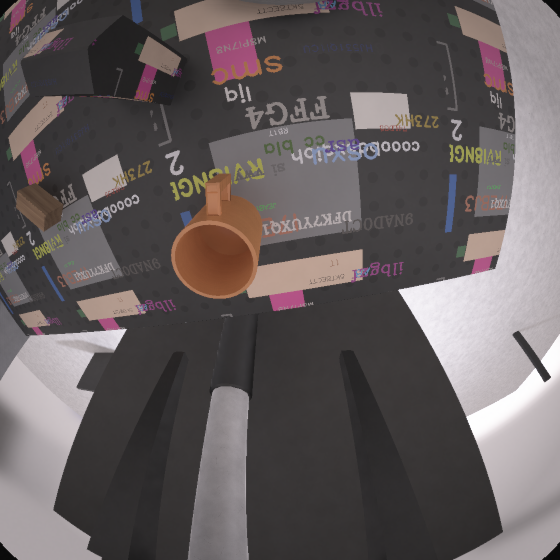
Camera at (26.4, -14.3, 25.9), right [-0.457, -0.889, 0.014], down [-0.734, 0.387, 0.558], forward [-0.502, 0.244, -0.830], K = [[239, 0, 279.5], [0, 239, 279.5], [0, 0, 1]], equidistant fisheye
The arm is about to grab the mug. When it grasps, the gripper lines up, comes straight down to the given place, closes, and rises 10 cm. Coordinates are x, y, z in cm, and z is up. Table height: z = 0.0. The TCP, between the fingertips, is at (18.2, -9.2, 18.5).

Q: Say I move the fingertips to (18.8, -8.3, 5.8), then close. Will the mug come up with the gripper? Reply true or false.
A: true
